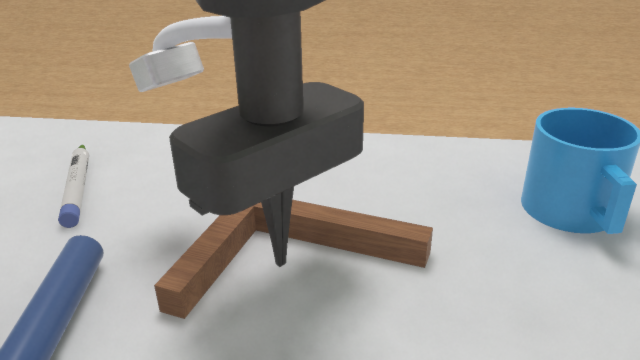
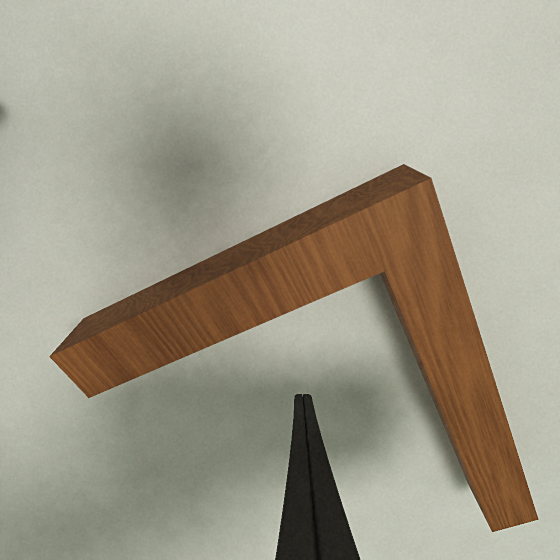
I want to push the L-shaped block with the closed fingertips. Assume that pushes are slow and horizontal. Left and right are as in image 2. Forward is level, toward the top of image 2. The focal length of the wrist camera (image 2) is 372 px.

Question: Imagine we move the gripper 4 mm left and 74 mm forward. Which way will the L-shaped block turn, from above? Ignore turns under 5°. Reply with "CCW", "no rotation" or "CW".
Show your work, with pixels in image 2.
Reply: The push goes from [302, 397] to [296, 218].
In image 2, it goes mostly up.
The center of mass is at [364, 347].
The push's line passes left of the center of mass.
Pushing up, left of the center of mass, turns it clockwise.
Answer: CW
